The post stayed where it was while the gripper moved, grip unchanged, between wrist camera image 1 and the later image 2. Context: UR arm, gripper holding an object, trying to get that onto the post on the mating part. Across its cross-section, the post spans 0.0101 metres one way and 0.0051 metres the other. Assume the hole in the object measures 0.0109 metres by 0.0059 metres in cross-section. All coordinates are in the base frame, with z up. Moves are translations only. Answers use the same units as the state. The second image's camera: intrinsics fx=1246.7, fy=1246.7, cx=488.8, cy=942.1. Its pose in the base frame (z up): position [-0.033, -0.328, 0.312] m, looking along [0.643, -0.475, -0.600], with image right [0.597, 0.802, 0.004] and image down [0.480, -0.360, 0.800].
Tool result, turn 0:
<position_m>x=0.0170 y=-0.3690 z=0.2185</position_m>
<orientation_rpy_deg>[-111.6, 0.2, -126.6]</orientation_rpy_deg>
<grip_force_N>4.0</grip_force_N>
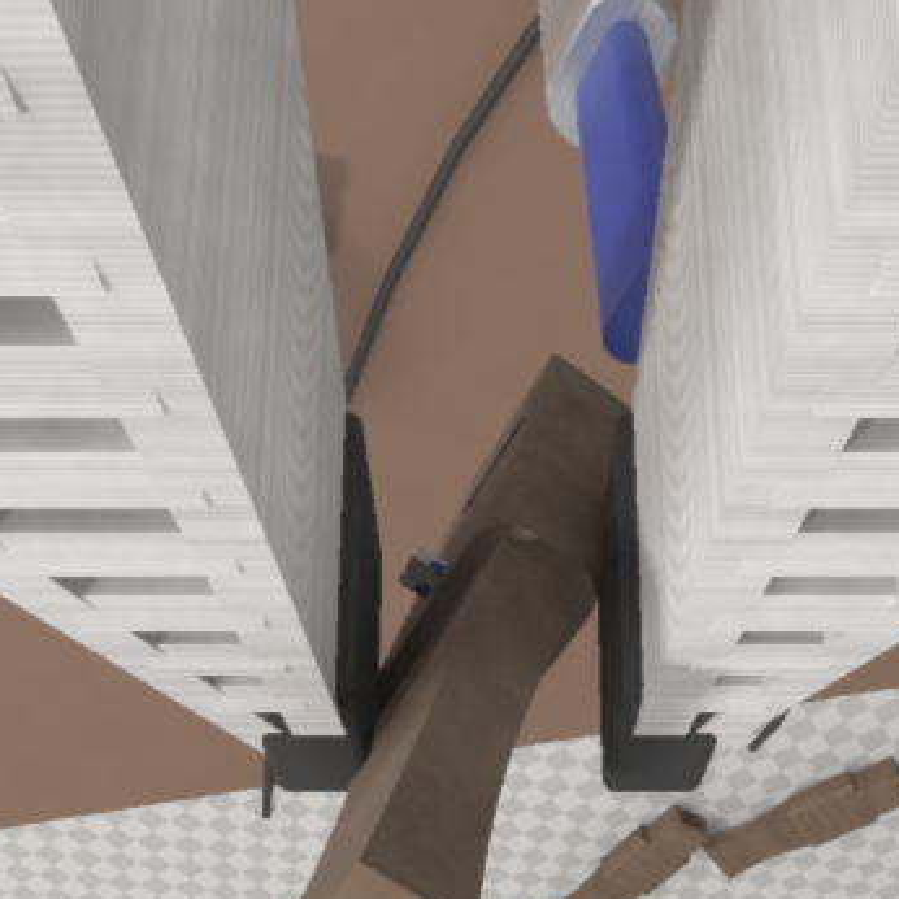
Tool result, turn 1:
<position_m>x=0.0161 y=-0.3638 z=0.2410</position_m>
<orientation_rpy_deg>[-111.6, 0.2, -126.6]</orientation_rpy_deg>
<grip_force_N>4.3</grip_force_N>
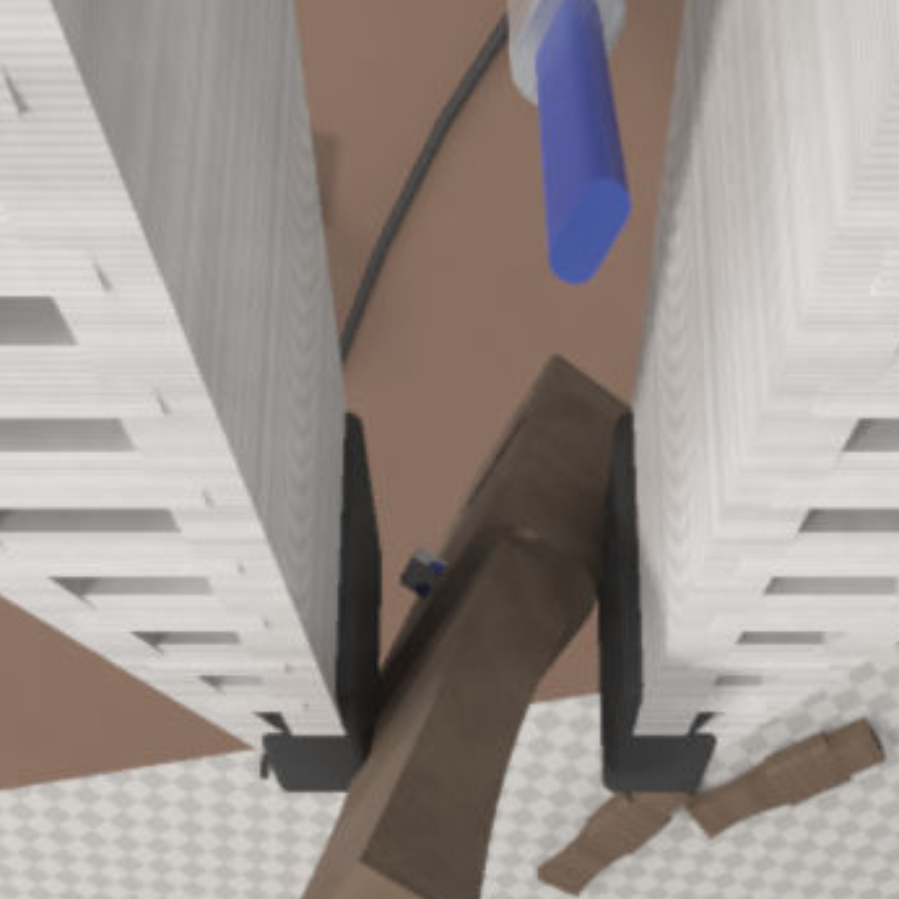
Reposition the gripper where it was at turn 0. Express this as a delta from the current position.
x=0.0009 y=-0.0052 z=-0.0225

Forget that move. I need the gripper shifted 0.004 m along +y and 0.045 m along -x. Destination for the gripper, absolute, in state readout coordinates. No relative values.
x=-0.0289 y=-0.3598 z=0.2410
